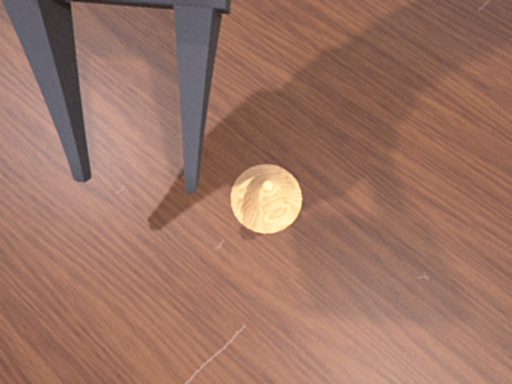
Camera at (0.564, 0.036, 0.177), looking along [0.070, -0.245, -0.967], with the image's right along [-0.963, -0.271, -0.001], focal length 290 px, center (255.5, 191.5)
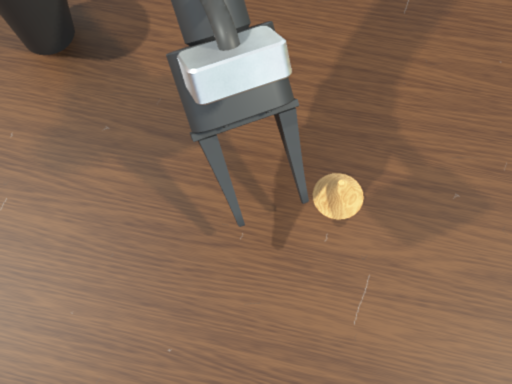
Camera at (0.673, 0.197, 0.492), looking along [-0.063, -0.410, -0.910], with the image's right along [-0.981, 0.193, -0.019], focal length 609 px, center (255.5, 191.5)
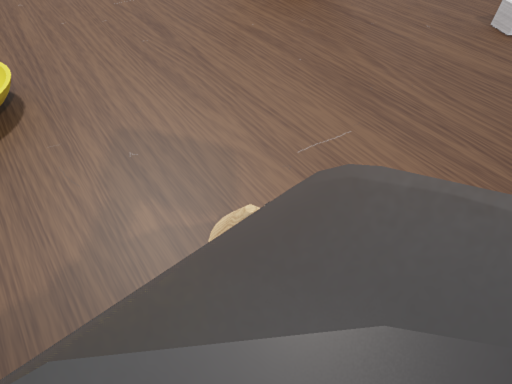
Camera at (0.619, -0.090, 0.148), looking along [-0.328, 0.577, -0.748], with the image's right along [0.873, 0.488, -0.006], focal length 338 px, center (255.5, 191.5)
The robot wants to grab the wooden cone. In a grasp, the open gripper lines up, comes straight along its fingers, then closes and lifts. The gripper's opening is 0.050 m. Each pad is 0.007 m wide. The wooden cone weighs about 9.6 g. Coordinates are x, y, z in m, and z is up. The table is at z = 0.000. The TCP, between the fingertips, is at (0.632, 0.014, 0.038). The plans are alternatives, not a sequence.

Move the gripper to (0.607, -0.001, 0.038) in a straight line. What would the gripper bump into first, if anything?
Nothing

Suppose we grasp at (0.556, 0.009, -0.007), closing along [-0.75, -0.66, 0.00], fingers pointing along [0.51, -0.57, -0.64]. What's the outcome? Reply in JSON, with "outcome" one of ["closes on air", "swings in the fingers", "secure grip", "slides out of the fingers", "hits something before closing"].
{"outcome": "hits something before closing"}
